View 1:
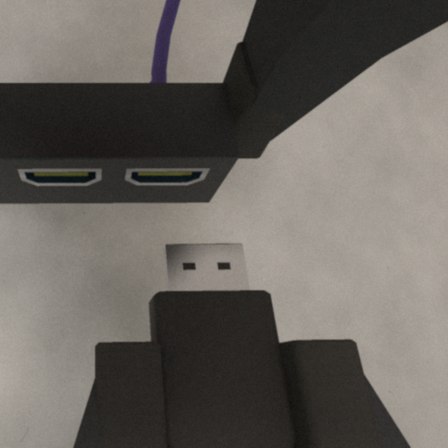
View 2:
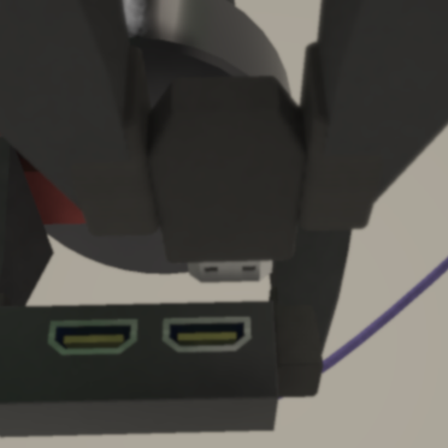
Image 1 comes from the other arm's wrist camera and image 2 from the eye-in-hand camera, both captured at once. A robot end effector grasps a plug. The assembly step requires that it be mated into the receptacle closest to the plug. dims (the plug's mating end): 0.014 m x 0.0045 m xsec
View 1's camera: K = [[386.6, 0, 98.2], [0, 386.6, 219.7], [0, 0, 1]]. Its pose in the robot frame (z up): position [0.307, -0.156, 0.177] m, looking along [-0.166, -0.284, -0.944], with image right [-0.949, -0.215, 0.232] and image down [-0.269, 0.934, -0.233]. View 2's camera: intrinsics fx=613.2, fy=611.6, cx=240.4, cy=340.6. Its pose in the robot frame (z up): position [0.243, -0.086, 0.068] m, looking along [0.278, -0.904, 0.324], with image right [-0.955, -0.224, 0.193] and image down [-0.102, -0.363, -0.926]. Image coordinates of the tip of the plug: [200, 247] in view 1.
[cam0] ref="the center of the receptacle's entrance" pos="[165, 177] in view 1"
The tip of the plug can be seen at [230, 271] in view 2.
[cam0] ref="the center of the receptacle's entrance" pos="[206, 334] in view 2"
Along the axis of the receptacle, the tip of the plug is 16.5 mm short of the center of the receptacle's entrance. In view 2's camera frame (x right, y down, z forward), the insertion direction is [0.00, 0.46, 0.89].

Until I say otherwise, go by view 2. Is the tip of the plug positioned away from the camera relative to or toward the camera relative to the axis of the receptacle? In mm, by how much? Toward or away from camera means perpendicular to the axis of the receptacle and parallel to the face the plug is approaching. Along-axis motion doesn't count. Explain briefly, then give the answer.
View 2: tip at [230, 271], receptacle at [206, 334]
View 1: tip at [200, 247], receptacle at [165, 177]
Let g be the gap along the axis, d the offset away from view 2's camera, and s the offset to the right in view 2
s ≈ 5.0 mm
In view 2 it looks 10.2 mm out along the axis: 0.47 g + 0.88 d - 0.04 s = 10.2
In view 1 it looks 13.6 mm out along the axis: 0.88 g - 0.46 d + 0.07 s = 13.6
Solving: g = 16.6 mm, d = 3.0 mm
So: 3.0 mm away
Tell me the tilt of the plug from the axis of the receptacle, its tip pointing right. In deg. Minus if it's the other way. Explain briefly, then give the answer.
Tip at [230, 271]
30 mm back along its center line: [226, 139]
If it were straight, that would be at [226, 139]
The difference has a component of 0.0 px left
At about 7.88 px/mm, that's 0.0 / 7.88 = 0.0 mm
Its back end leans asin(0.0 / 30) = 0° that way
So: 0
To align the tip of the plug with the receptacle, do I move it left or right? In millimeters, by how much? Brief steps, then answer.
Tip at [230, 271], receptacle at [206, 334]
Gap along the axis ≈ 16.5 mm
Pushed straight in, it lands at [231, 319]
Its miss has a component of 25.7 px right
Scale that way ≈ 5.19 px/mm
Offset = 25.7 / 5.19 = 5.0 mm
So: 5.0 mm left
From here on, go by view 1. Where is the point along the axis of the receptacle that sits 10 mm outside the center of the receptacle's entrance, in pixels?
[169, 221]
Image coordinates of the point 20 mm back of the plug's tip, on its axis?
[213, 361]
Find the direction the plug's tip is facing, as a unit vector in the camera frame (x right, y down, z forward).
[-0.01, -0.93, 0.37]
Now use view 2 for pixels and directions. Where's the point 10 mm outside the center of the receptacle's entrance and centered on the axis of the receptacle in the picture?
[204, 307]
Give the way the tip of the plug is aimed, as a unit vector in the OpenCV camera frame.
[0.00, 0.46, 0.89]
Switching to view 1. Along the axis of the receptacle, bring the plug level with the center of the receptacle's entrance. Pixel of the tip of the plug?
[191, 169]
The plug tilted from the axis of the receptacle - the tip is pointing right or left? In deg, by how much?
0°
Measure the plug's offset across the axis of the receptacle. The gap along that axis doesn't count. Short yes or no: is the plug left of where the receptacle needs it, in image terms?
No
